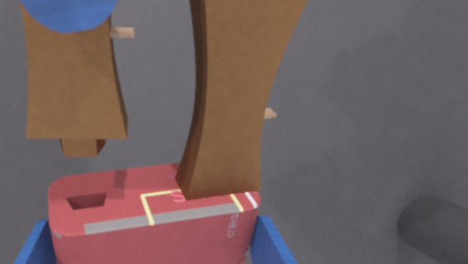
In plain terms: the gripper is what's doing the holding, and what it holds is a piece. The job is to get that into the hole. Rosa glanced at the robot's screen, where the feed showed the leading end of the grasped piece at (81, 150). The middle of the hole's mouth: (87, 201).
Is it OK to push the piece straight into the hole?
Not yet. Twist the piece 11 deg anticlockwise, as seen from its tail end. Then guide it straight in.
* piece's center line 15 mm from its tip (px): (76, 98)
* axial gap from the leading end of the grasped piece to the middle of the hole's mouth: 0.0176 m
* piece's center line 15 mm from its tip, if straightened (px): (76, 98)
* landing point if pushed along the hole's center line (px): (87, 201)
